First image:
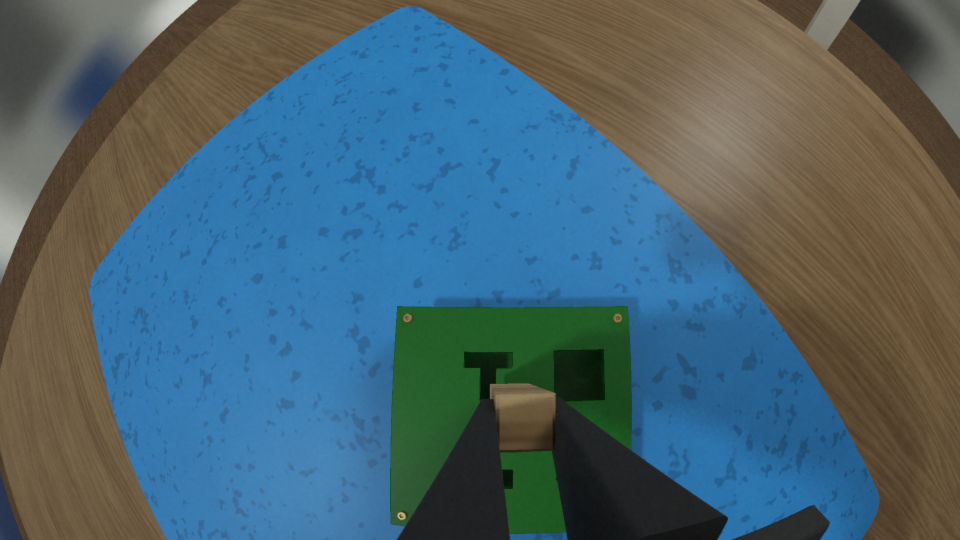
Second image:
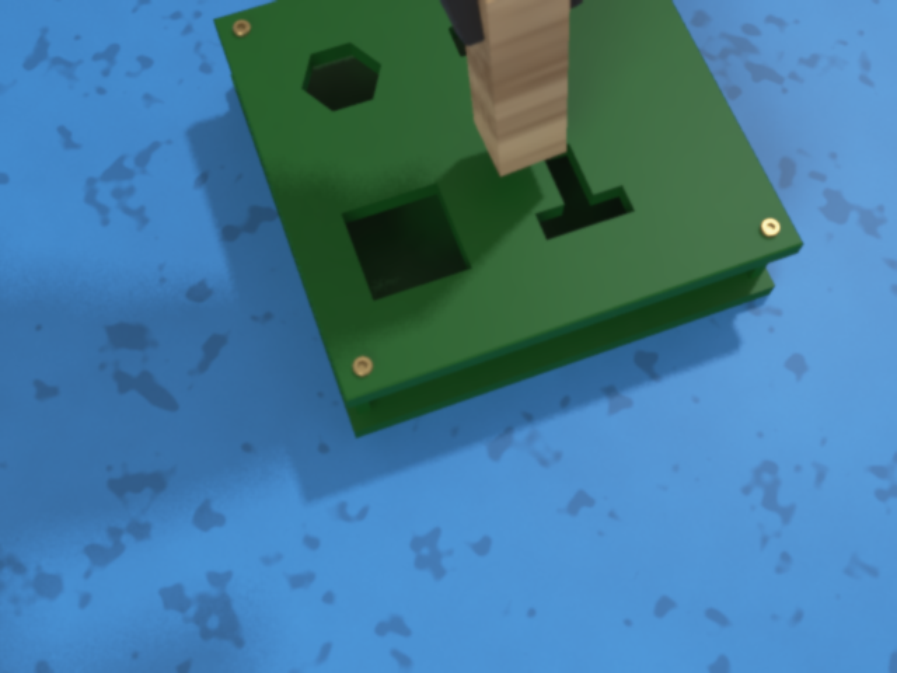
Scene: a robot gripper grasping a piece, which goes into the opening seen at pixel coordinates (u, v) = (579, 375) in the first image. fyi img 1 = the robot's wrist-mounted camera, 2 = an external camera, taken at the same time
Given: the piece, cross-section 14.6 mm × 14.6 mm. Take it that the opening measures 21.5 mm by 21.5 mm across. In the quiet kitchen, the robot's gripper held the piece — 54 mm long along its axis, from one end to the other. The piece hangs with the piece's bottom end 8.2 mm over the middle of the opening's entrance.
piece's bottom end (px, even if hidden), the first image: [508, 402]
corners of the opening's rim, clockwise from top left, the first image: [553, 350], [603, 349], [604, 400], [553, 402]
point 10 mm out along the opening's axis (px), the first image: [584, 374]
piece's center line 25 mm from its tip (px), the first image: [514, 409]
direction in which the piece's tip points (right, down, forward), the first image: [0.00, 0.25, 0.97]
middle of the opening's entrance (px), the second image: [405, 240]
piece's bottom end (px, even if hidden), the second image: [519, 138]
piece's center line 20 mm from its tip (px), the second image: [517, 80]
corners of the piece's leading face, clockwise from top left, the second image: [479, 125], [536, 104], [560, 151], [502, 173]
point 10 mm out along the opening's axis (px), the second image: [404, 218]
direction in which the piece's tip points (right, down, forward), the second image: [0.09, 0.39, 0.92]
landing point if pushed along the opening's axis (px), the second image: [517, 159]
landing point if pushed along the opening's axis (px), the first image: [508, 401]

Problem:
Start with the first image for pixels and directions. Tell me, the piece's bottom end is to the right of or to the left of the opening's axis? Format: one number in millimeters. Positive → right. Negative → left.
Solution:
-29.3

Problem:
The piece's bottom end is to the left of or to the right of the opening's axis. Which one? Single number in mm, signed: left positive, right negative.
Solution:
29.3

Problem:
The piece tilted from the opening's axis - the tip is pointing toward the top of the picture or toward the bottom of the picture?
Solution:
up

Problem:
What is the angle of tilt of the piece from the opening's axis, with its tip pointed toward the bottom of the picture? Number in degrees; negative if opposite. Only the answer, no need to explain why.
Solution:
-3

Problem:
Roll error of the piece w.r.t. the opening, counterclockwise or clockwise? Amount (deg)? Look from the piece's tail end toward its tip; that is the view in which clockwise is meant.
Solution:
1° counterclockwise

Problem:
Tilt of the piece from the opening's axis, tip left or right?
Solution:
left

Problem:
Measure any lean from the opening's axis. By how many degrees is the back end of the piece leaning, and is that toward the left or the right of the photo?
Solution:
4°, toward the right.

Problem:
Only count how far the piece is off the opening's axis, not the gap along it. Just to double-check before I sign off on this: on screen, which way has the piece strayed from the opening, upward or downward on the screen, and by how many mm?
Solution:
Downward, 9.6 mm

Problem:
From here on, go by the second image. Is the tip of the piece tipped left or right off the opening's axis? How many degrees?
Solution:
5° right

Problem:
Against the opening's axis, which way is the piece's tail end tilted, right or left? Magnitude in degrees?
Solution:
5° left

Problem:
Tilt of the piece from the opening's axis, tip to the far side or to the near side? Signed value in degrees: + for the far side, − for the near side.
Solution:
-1
